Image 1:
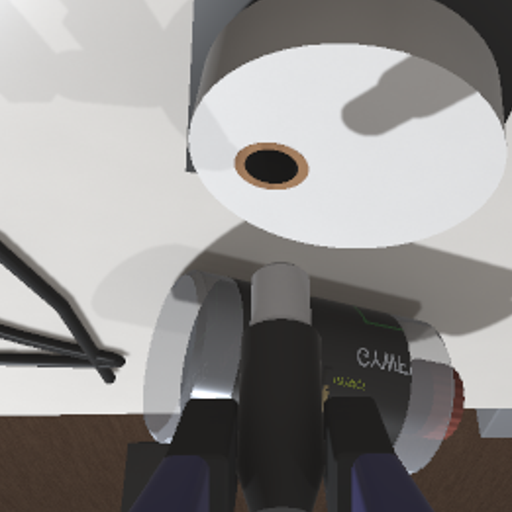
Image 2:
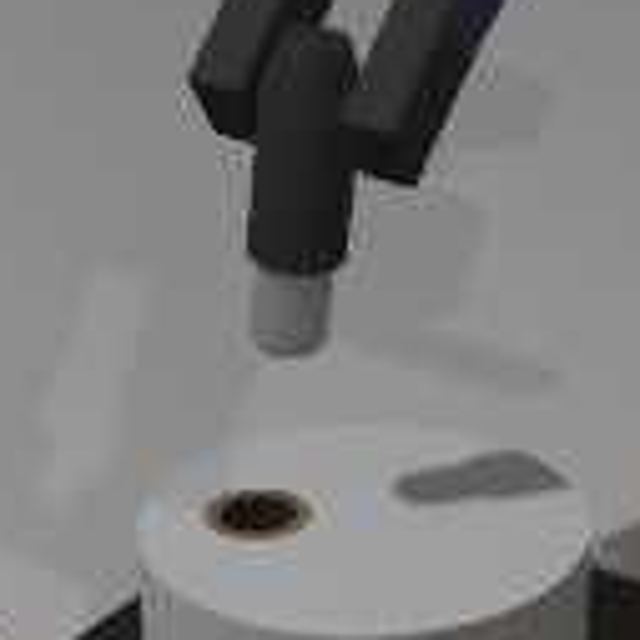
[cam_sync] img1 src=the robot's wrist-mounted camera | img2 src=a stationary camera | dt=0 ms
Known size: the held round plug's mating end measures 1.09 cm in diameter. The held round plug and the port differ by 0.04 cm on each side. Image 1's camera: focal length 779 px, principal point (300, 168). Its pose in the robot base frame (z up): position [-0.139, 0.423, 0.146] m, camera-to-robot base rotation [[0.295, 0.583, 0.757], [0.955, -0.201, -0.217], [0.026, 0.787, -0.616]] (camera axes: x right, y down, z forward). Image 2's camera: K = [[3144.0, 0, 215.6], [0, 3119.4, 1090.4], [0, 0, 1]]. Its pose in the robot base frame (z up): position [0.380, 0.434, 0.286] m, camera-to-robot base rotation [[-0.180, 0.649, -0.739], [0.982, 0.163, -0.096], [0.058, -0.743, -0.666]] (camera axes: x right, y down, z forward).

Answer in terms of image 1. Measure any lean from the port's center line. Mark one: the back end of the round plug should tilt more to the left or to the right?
left
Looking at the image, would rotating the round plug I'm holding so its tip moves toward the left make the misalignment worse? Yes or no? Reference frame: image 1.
Yes
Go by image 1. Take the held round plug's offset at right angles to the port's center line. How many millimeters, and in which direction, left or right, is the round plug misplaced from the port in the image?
4.6 mm, right
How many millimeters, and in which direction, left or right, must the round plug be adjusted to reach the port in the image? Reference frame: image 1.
4.6 mm, left
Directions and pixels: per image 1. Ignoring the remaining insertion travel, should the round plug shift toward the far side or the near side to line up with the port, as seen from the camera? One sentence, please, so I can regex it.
It should shift toward the far side.
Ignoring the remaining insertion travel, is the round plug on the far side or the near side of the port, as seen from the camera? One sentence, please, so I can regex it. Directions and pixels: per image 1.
It is on the near side.
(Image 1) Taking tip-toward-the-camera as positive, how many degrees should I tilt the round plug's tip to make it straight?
3 degrees
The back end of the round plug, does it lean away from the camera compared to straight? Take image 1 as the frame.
No
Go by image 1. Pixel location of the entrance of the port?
(271, 166)
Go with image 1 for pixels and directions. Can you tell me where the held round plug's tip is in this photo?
(280, 273)
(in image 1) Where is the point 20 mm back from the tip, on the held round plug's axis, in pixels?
(280, 370)
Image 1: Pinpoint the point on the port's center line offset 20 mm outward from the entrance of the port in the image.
(260, 245)
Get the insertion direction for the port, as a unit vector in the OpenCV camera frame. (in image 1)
[0.09, -0.77, 0.63]
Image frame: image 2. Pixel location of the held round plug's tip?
(287, 346)
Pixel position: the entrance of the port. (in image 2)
(257, 514)
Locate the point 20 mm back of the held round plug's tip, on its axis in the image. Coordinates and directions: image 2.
(300, 212)
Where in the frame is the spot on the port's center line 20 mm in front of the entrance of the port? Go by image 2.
(253, 388)
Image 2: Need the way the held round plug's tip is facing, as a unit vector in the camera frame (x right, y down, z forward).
[-0.08, 0.78, 0.63]
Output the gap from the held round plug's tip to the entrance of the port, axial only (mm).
26.7
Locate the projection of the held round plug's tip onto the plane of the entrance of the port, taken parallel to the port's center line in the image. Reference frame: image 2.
(290, 516)
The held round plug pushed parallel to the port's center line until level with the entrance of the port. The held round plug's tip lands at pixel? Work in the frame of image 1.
(293, 164)
